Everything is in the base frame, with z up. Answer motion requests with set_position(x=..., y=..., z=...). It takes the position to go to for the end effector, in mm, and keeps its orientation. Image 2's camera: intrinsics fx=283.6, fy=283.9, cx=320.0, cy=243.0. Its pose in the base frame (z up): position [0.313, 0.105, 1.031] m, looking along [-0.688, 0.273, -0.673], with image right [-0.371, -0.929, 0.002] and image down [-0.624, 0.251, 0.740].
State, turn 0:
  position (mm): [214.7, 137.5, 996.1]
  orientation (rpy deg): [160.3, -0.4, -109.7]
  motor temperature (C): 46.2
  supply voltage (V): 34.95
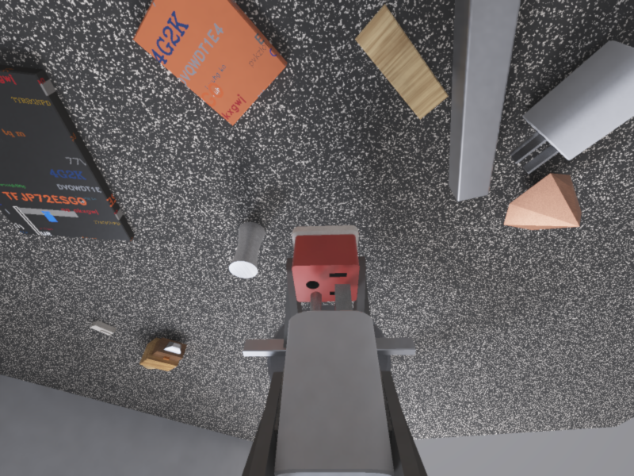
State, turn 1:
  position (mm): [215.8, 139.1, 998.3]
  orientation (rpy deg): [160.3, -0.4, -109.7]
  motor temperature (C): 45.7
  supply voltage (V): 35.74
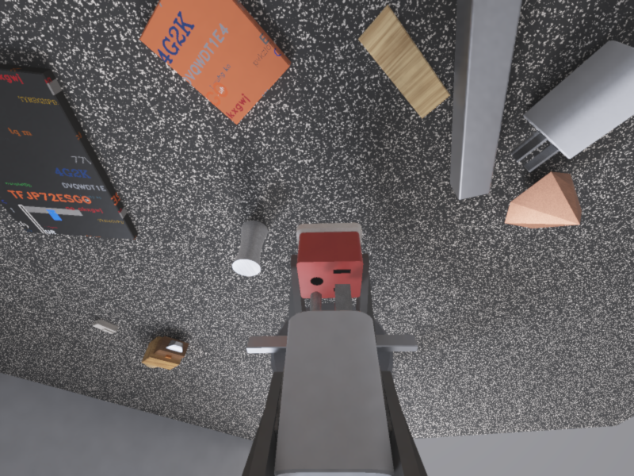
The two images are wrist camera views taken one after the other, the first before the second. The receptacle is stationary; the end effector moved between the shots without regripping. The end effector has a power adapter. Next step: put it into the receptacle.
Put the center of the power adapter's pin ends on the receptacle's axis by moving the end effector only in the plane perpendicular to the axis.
set_position(x=215.7, y=138.9, z=998.3)
